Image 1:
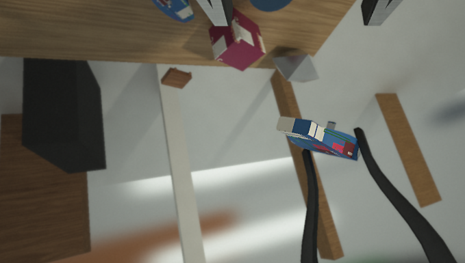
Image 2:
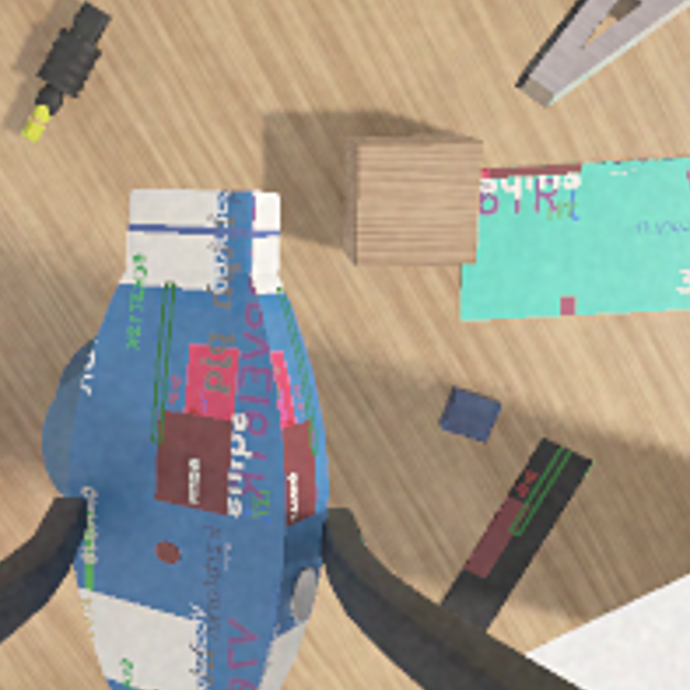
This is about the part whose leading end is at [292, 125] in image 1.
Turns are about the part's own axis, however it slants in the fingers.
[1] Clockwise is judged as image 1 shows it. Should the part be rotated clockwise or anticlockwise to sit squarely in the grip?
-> anticlockwise
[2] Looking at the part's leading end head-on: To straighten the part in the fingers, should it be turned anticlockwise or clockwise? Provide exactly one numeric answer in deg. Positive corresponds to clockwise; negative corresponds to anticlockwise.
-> -32
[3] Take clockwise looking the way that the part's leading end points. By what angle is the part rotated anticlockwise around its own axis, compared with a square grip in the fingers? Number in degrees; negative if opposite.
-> 32
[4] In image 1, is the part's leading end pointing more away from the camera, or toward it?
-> toward
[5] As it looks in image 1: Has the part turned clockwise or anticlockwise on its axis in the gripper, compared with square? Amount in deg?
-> clockwise, 32°
